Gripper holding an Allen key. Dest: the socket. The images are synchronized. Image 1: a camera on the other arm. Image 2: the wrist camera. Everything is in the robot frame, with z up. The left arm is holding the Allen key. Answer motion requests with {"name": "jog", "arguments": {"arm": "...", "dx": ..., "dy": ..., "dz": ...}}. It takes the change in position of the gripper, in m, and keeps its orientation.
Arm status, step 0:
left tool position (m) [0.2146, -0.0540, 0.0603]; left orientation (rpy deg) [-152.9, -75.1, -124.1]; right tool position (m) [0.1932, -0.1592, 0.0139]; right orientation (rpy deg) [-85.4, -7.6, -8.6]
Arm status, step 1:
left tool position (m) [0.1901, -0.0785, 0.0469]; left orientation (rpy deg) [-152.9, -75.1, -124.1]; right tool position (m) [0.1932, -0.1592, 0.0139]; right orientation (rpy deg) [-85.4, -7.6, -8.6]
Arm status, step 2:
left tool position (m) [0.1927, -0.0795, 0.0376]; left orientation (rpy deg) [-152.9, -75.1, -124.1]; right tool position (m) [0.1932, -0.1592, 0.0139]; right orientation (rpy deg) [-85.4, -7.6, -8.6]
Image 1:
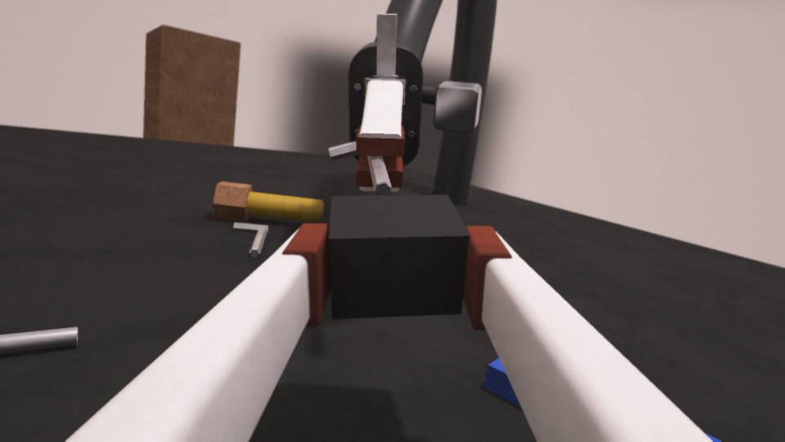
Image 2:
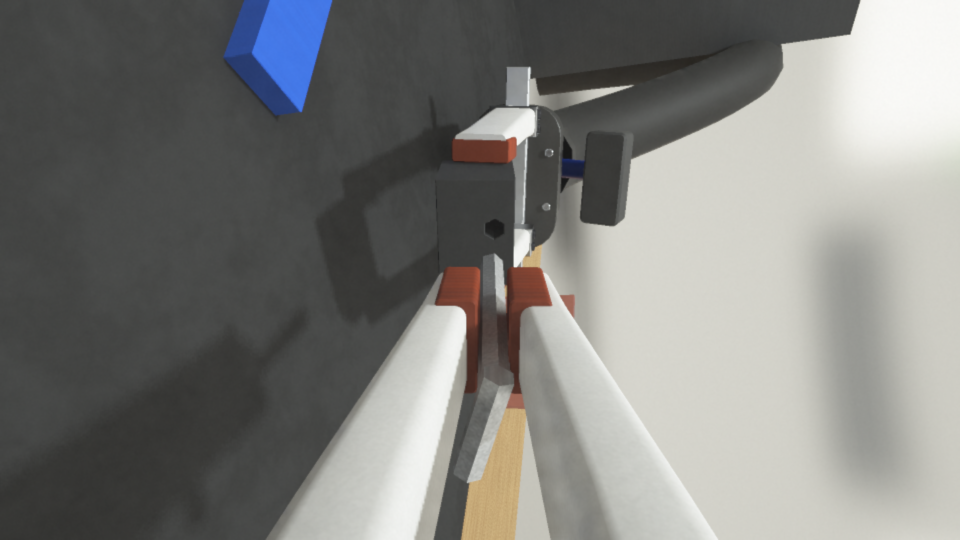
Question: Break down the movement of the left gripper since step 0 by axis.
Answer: [-0.0219, -0.0255, -0.0227]
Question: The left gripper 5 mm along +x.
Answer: {"name": "jog", "arguments": {"arm": "left", "dx": 0.0050, "dy": 0.0000, "dz": 0.0000}}
